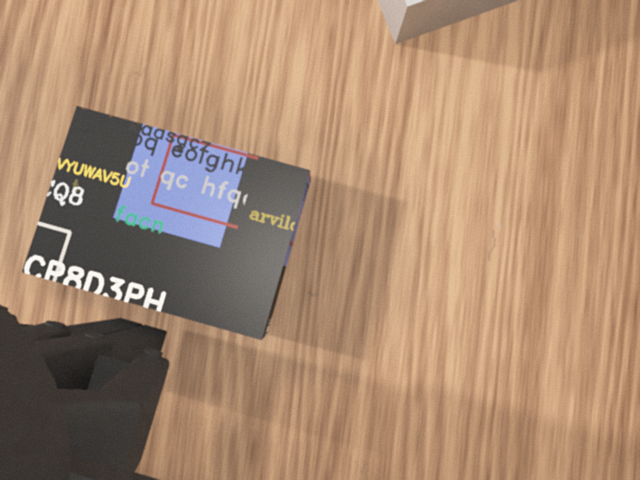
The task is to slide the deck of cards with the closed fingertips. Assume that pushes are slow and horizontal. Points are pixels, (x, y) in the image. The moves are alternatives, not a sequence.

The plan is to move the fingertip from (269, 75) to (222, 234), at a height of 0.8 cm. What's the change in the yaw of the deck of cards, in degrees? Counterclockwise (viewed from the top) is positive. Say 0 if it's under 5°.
-25

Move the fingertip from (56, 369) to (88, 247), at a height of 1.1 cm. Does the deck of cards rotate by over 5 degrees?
Yes

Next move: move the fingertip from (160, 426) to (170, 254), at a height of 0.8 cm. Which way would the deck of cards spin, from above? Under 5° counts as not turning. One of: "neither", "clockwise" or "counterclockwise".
neither

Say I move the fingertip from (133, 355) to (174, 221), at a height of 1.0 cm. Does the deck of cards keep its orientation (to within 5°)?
Yes

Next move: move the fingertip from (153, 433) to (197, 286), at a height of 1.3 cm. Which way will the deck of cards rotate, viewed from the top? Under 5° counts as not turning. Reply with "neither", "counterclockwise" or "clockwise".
counterclockwise

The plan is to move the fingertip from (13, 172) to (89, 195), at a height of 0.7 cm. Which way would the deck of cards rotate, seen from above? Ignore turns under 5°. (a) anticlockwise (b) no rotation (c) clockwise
b

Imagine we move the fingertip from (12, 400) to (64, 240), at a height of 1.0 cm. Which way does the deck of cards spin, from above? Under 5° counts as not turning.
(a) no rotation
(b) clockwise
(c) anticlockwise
b

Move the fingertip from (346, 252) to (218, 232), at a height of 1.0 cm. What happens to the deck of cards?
It slides along with almost no turn.

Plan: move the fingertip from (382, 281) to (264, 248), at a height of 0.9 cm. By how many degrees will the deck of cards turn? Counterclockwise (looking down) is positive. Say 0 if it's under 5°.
0

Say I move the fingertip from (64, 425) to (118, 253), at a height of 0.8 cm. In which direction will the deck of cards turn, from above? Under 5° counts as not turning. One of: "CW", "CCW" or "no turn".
CW

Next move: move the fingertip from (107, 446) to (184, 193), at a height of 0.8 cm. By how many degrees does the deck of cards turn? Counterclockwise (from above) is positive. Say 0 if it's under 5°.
0

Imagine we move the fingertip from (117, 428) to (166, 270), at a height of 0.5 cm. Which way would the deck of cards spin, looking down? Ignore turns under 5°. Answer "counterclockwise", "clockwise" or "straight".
straight
